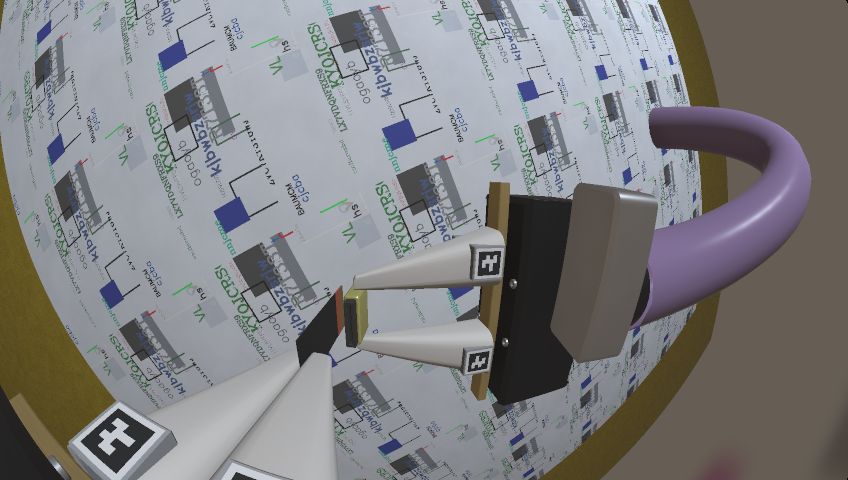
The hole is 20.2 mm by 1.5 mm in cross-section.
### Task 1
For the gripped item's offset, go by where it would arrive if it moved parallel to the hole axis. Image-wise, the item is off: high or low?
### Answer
High
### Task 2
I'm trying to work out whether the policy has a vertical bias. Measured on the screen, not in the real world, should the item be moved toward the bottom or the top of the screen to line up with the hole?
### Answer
Bottom
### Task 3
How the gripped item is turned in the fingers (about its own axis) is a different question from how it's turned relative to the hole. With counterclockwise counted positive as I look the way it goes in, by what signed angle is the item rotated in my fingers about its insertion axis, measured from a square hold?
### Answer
2.8°
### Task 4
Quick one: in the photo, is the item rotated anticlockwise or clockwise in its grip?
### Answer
It's rotated anticlockwise in its grip.
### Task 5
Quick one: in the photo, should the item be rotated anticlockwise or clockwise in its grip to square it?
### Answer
It should be rotated clockwise in its grip.
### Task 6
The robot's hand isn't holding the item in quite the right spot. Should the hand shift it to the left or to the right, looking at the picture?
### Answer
It should shift it to the right.
